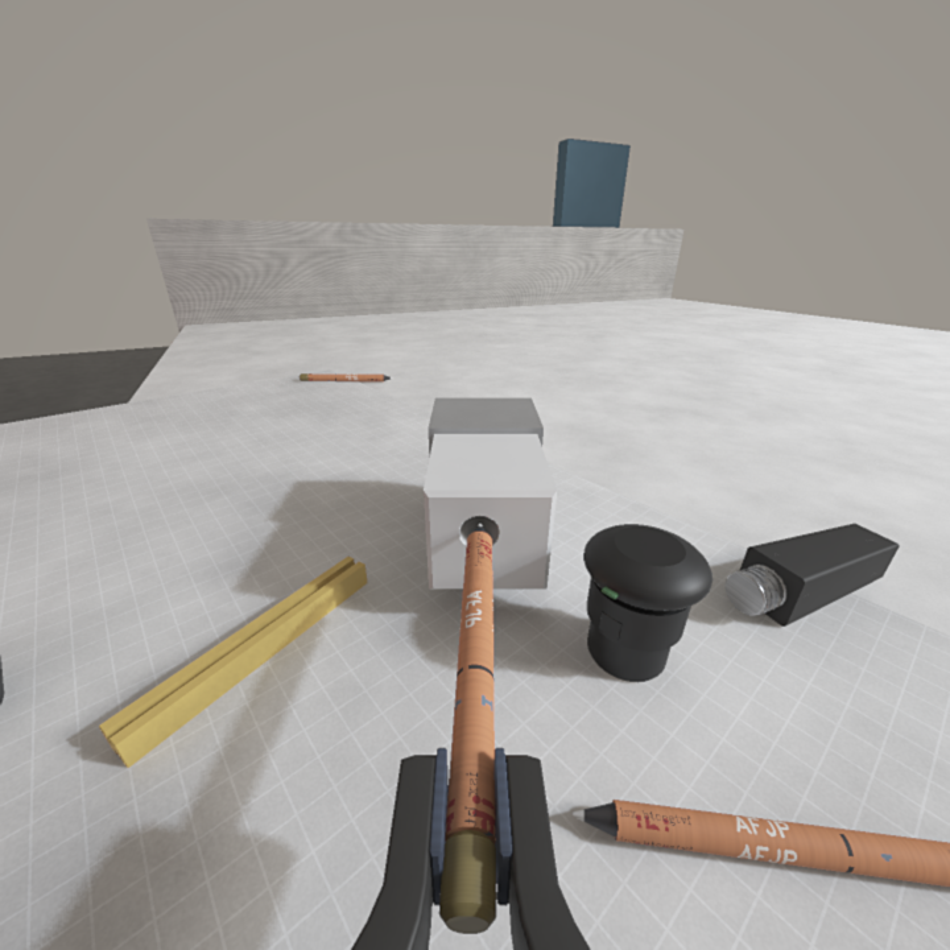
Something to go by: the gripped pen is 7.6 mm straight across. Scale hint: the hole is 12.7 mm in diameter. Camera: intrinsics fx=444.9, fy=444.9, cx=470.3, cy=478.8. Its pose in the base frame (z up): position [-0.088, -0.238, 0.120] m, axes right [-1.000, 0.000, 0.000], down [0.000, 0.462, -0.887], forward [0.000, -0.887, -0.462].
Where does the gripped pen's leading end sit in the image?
[479, 524]

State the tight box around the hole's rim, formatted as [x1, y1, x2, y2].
[459, 516, 499, 549]

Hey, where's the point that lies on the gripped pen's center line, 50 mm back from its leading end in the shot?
[475, 652]

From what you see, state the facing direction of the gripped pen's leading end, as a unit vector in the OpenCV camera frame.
[0.04, -0.46, 0.89]

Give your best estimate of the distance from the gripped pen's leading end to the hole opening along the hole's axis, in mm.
0 mm

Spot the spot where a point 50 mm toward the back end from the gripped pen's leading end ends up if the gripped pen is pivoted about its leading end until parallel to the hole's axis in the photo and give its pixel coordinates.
[484, 652]

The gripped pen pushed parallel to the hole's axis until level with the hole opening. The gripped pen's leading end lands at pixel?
[479, 524]

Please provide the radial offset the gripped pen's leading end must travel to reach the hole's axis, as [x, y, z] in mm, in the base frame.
[0.1, 0.0, -3.3]

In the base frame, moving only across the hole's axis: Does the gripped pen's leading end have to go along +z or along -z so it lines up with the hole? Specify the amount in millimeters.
-z, 3 mm

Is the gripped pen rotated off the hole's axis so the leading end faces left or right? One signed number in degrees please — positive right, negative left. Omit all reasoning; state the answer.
2

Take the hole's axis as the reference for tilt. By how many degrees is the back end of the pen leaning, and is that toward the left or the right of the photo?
2°, toward the left.

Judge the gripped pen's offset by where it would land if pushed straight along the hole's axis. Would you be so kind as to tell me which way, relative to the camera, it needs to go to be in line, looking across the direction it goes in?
Away from the camera

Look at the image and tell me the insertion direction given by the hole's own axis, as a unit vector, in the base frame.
[0.00, -1.00, 0.00]

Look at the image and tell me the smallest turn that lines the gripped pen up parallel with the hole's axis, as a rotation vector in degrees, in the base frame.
[0, 0, 2]
